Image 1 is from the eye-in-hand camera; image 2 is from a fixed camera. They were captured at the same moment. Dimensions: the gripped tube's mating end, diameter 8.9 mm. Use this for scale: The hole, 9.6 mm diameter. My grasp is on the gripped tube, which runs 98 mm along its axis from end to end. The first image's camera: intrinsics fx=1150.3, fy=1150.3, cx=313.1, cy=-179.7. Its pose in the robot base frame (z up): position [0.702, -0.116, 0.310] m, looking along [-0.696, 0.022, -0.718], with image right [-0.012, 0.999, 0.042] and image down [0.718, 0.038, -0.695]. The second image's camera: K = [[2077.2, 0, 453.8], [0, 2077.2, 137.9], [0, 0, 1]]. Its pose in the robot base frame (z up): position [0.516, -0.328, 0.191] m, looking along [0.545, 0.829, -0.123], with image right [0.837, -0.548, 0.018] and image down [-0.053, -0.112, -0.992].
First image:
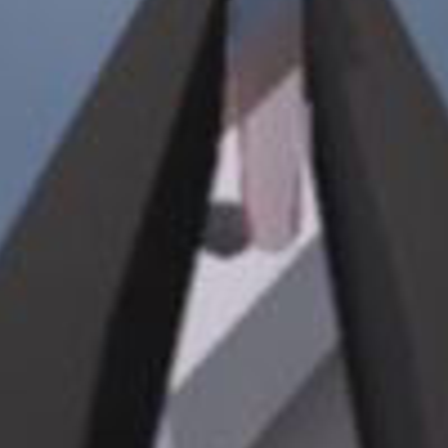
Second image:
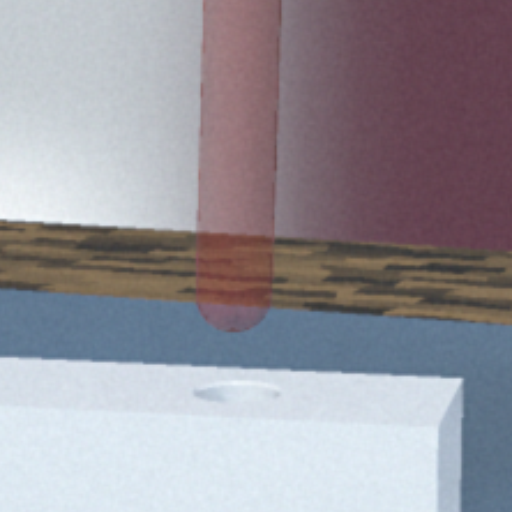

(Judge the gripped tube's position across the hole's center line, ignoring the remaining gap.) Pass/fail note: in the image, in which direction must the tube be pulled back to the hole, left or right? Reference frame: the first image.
Left
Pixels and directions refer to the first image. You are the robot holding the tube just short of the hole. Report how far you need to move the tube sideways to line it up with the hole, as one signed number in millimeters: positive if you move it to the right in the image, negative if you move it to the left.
-7.1 mm
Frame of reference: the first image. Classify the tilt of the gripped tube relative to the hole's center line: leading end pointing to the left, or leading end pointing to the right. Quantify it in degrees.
1 deg right
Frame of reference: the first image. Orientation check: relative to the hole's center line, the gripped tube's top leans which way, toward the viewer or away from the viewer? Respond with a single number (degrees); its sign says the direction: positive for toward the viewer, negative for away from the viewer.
1
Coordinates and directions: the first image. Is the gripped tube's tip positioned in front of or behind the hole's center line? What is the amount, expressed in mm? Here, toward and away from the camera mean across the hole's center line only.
3.4 mm in front
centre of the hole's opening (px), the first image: (226, 228)
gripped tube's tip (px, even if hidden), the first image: (271, 234)
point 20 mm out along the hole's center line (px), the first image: (224, 168)
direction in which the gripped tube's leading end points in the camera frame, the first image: [-0.02, 0.68, 0.73]
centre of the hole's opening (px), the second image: (238, 391)
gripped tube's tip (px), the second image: (232, 330)
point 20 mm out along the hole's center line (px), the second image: (238, 217)
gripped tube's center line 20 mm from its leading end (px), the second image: (237, 161)
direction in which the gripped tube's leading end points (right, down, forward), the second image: [-0.04, 0.99, 0.13]
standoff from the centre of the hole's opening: 5.3 mm
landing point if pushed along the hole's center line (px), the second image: (232, 375)
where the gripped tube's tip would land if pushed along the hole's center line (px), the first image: (271, 248)
